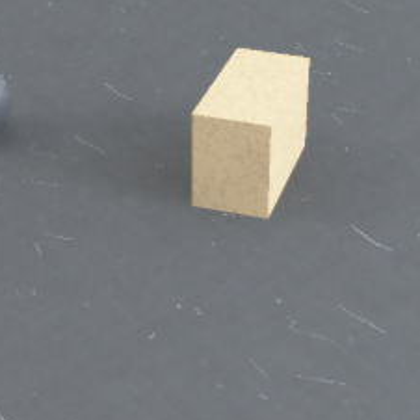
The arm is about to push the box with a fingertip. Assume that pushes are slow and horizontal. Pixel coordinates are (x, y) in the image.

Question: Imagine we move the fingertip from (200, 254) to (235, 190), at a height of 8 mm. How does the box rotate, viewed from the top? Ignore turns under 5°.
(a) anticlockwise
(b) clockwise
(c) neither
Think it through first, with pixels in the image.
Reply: In the image, it goes mostly up.
The center of mass is at (252, 130). Projected to the push's height, it's at (251, 159).
The push's line passes through the center of mass.
Pushing up, through the center of mass, slides it with almost no turn.
Answer: c
